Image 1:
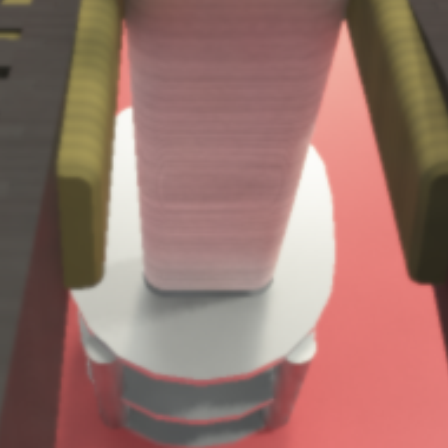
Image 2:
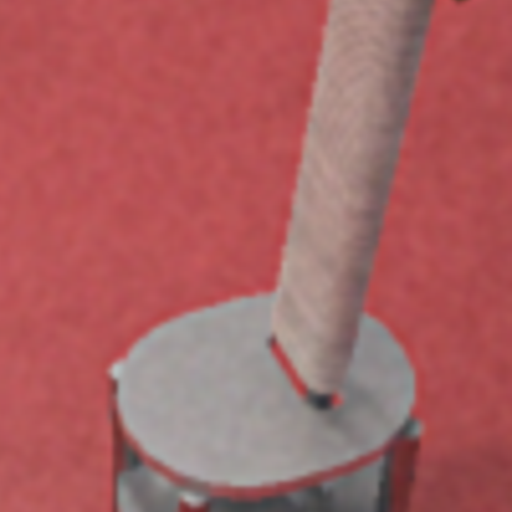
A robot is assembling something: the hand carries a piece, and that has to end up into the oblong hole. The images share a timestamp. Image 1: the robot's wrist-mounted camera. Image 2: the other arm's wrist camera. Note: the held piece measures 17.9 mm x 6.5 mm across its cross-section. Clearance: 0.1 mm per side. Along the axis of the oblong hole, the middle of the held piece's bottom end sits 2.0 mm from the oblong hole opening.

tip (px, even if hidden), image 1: (209, 269)
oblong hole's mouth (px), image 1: (208, 274)
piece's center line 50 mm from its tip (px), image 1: (223, 127)
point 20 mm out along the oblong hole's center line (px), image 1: (213, 216)
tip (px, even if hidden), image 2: (307, 358)
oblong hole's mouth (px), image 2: (306, 368)
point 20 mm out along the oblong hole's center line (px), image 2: (316, 267)
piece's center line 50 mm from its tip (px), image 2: (366, 72)
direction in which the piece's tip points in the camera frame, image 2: [-0.06, 0.63, 0.78]
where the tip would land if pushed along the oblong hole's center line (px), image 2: (306, 367)
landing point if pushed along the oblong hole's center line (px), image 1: (208, 274)

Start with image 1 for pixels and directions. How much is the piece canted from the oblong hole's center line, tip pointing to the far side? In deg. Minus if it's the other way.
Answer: 5.2

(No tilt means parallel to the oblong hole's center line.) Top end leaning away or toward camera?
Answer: toward
